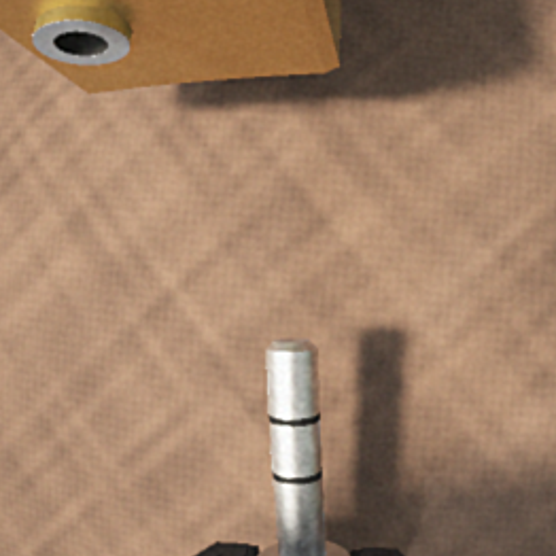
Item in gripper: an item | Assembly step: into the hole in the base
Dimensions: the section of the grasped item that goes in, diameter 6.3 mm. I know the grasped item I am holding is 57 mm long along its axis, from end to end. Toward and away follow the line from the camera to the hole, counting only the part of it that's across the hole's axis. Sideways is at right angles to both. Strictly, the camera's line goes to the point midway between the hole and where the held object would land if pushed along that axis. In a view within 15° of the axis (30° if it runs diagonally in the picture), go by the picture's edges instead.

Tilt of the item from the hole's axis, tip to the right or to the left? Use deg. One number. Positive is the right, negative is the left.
-2

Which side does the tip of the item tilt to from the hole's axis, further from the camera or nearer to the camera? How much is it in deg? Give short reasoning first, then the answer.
If it were straight, the item would be seen about 93° from end-on
It's seen about 98° from end-on
Its tail end leans 98 - 93 = 5° further from the camera, so its tip points nearer to the camera
Answer: 5° nearer

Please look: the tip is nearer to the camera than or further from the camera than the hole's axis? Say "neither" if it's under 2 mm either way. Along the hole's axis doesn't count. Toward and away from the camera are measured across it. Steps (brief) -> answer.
Tip at (291, 340), hole at (80, 43)
Gap along the axis ≈ 32.6 mm
Pushed straight in, it lands at (295, 85)
Its miss has a component of 28.9 px further from the camera
Scale that way ≈ 3.4 px/mm
Offset = 28.9 / 3.4 = 8.5 mm
Answer: Further

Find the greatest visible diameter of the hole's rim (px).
56

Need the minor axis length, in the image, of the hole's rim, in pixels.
25

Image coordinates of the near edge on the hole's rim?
(77, 30)

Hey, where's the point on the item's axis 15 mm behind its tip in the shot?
(296, 457)

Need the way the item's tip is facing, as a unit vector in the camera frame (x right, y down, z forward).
[-0.01, -1.00, -0.02]
